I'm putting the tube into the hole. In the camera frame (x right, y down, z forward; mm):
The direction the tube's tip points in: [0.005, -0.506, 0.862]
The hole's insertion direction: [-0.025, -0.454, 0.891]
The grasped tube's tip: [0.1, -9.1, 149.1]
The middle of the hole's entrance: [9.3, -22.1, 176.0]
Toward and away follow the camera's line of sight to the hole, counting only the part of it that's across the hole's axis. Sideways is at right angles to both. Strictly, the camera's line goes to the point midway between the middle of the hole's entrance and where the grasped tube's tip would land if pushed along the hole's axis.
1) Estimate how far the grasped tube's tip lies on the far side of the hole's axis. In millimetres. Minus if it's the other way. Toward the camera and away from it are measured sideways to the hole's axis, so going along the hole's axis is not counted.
-2.0

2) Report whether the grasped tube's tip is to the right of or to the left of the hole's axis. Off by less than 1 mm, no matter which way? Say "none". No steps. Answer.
left

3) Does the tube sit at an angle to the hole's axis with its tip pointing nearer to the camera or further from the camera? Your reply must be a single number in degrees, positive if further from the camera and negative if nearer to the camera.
-3

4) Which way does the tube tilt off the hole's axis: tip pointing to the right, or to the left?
right
